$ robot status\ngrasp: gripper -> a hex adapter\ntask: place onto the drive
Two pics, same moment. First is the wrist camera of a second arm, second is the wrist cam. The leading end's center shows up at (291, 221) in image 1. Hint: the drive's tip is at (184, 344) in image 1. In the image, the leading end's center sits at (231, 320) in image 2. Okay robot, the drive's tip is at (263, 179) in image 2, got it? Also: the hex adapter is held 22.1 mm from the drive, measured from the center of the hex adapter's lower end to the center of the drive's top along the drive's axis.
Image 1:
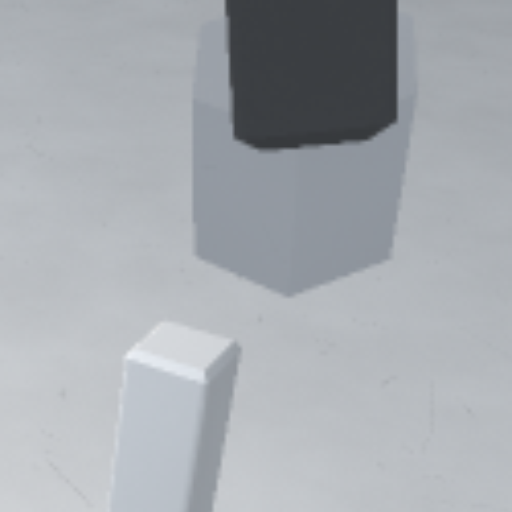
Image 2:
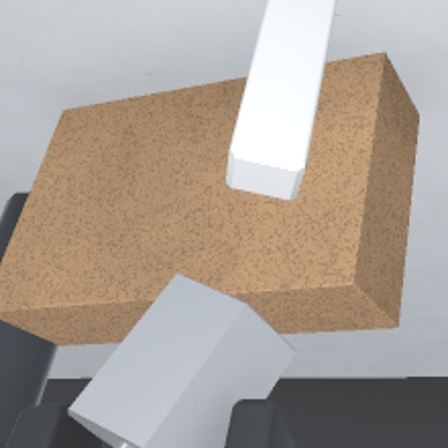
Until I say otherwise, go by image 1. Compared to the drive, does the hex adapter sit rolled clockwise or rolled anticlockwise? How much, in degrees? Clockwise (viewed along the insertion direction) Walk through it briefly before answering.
Across its leading end, its midline runs from (197, 220) to (389, 222)
Matched to the drive, that would run from (205, 198) to (383, 245)
So it's rolled about 21° anticlockwise
=> anticlockwise, 21 degrees
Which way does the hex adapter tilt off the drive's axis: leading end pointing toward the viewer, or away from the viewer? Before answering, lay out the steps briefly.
If it were straight, the hex adapter would be seen about 67° from end-on
It's seen about 46° from end-on
Its back end leans 67 - 46 = 21° toward the viewer, so its leading end points away from the viewer
=> away
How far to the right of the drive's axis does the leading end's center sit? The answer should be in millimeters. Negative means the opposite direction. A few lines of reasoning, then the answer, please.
Leading end at (291, 221), drive at (184, 344)
Gap along the axis ≈ 22.1 mm
Pushed straight on, it lands at (262, 370)
Its miss has a component of 81.2 px to the right
Scale that way ≈ 7.42 px/mm
Offset = 81.2 / 7.42 = 10.9 mm
=> 10.9
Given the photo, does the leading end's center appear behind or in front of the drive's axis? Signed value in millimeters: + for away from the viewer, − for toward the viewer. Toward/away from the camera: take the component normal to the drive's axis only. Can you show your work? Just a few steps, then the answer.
Image 1: leading end at (291, 221), drive at (184, 344)
Image 2: leading end at (231, 320), drive at (263, 179)
Let g be the gap along the axis, d the offset away from image 1's camera, and s the offset to the right in image 1
s ≈ 10.9 mm
In image 1 it looks 17.3 mm out along the axis: 0.88 g + 0.48 d - 0.02 s = 17.3
In image 2 it looks -0.2 mm across the axis (right is positive): 0.95 d + 0.32 s = -0.2
Solving: g = 22.0 mm, d = -3.9 mm
=> -3.9
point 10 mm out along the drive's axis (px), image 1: (194, 281)
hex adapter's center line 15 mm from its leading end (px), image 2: (177, 395)
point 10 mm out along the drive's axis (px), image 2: (252, 230)
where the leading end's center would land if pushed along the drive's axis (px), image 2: (255, 210)
